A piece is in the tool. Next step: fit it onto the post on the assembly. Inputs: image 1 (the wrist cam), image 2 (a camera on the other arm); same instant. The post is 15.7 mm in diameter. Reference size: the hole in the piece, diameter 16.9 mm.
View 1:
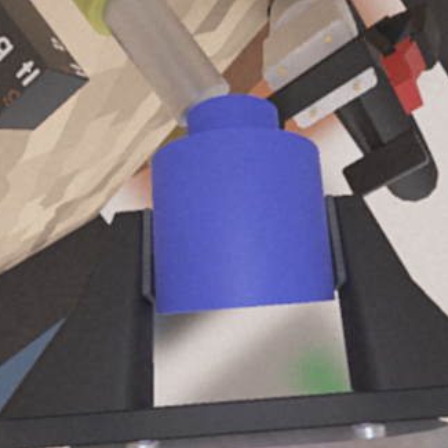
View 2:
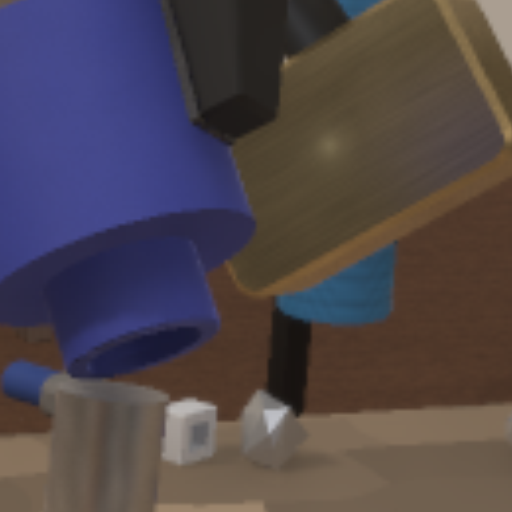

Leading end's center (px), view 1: [232, 117]
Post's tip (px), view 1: [203, 105]
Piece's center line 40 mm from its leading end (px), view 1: [244, 279]
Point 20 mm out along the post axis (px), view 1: [251, 171]
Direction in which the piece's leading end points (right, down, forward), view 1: [-0.07, -0.98, 0.17]
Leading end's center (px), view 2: [144, 350]
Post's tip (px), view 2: [113, 391]
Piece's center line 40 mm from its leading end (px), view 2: [60, 91]
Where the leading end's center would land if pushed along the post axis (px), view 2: [139, 396]
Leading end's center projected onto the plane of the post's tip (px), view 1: [216, 96]
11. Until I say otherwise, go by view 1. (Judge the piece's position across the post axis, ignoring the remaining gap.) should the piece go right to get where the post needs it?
no
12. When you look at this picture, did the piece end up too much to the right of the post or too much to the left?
right
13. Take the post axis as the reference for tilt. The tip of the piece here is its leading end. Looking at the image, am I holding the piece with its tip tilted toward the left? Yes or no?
No
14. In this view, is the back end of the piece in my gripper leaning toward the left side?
Yes
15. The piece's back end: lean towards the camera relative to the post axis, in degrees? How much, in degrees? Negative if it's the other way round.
15.9
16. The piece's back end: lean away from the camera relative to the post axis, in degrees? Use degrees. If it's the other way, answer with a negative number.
-15.9
